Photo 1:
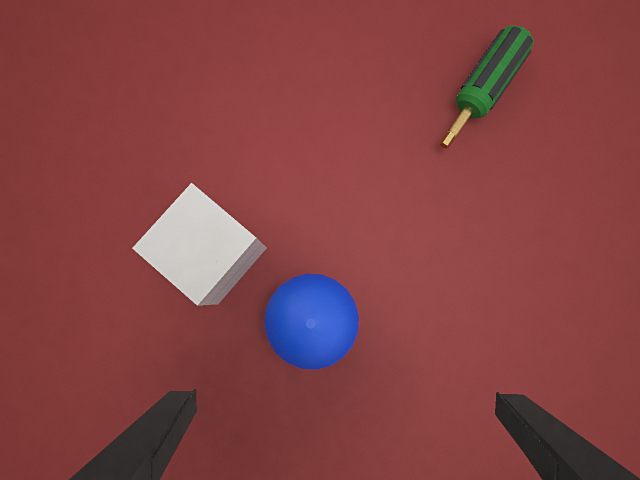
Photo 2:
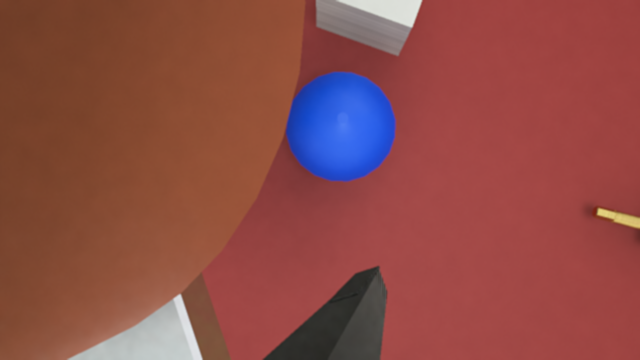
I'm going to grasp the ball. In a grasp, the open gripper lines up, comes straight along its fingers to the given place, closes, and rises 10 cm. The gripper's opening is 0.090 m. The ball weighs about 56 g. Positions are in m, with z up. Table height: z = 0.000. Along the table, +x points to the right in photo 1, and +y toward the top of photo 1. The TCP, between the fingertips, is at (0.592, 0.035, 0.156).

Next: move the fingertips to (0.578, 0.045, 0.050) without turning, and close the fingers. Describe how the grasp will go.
It slips out of the fingers as they lift.

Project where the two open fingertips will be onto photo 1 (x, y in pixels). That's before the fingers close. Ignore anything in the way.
(226, 335) and (391, 337)

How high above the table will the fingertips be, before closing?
0.050 m

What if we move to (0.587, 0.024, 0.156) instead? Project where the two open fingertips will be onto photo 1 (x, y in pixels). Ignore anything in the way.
(179, 439) and (481, 442)

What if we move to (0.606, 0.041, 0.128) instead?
(258, 366) and (502, 368)

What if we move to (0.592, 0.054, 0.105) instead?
(232, 326) and (444, 328)

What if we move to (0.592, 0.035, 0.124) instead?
(220, 380) and (461, 382)

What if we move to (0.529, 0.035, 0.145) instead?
(16, 391) and (290, 394)

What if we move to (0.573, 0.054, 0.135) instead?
(163, 331) and (416, 333)

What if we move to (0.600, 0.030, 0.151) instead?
(225, 415) and (515, 418)

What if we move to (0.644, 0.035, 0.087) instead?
(353, 365) and (549, 366)
